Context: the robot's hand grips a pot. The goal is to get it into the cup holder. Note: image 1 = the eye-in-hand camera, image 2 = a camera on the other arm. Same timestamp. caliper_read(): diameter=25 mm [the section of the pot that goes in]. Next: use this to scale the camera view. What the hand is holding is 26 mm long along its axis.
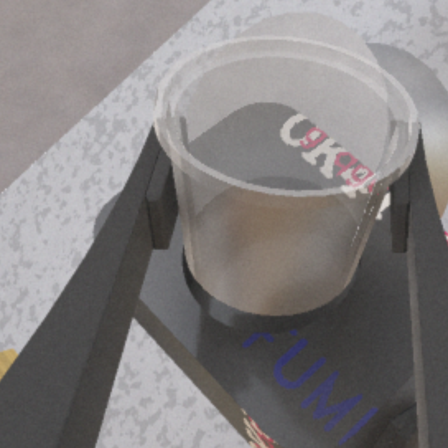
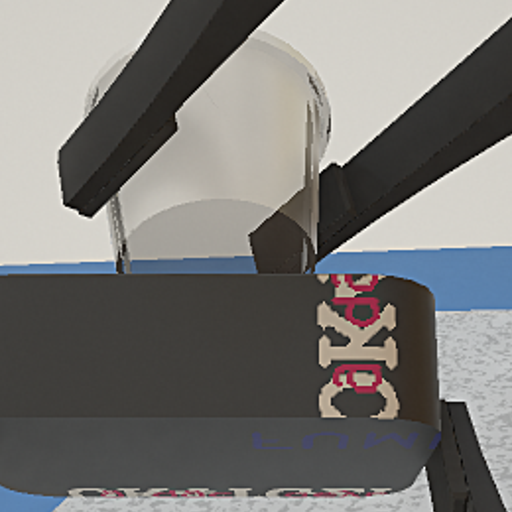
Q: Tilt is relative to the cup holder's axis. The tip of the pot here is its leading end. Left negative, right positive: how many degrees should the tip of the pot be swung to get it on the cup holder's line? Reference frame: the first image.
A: 9.8°

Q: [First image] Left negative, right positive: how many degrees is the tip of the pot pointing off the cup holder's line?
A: -9.8°

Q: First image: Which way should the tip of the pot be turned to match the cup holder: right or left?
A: Right

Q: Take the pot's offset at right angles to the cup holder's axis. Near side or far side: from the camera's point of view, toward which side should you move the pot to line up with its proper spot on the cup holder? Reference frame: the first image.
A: Far side

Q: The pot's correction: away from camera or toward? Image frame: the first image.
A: Away from the camera.

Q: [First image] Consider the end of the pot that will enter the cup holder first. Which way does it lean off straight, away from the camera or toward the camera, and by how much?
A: Toward the camera, 12.9°

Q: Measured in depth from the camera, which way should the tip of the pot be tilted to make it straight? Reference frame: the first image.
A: Away from the camera

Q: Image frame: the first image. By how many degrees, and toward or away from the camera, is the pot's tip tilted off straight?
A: 12.9 degrees, toward the camera.
